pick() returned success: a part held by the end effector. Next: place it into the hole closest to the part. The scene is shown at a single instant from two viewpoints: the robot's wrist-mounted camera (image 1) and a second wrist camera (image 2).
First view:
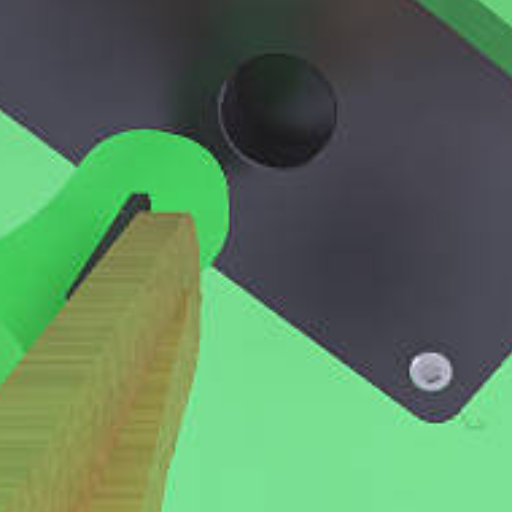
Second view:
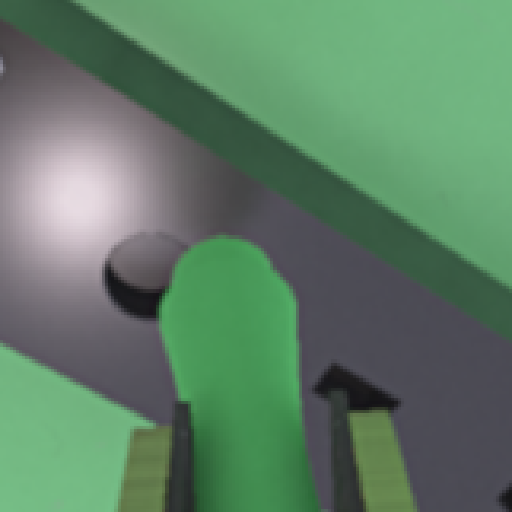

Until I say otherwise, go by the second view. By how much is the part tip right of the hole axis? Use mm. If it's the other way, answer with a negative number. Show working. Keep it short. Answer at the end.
Tip at [222, 275], hole at [151, 278]
Gap along the axis ≈ 11.4 mm
Pushed straight in, it lands at [217, 236]
Its miss has a component of 68.0 px right
Scale that way ≈ 8.29 px/mm
Offset = 68.0 / 8.29 = 8.2 mm
Final answer: 8.2
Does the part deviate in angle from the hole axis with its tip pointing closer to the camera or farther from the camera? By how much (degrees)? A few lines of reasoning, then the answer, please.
Tip at [222, 275]
30 mm back along its center line: [246, 440]
If it were straight, that would be at [239, 417]
The difference has a component of 24.0 px farther from the camera
At about 9.47 px/mm, that's 24.0 / 9.47 = 2.5 mm
Its back end leans asin(2.5 / 30) = 5° that way, so its tip points closer to the camera
Final answer: 5° closer
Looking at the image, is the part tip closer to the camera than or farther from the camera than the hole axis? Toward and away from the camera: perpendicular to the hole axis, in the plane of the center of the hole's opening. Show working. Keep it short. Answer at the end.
The second view: tip at [222, 275], hole at [151, 278]
The first view: tip at [172, 190], hole at [277, 113]
Let g be the gap along the axis, d the offset away from the second view's camera, and s the offset to the right in the second view
s ≈ 8.2 mm
In the second view it looks -0.5 mm out along the axis: 0.42 g + 0.91 d - 0.06 s = -0.5
In the first view it looks 11.4 mm out along the axis: 0.27 g - 0.84 d + 0.48 s = 11.4
Solving: g = 11.3 mm, d = -5.2 mm
Final answer: closer
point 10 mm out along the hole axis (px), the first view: [262, 137]
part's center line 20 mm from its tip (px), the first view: [116, 237]
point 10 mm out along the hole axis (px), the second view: [151, 315]
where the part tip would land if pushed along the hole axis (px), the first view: [196, 159]
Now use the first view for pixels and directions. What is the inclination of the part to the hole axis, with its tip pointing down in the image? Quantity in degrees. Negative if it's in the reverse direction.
5
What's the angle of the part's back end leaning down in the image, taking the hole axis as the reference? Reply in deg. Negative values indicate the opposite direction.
-5
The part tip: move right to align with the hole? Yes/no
yes
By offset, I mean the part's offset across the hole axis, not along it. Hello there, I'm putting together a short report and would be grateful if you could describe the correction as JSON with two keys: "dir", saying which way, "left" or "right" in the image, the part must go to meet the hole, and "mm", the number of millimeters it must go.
{"dir": "right", "mm": 8.5}
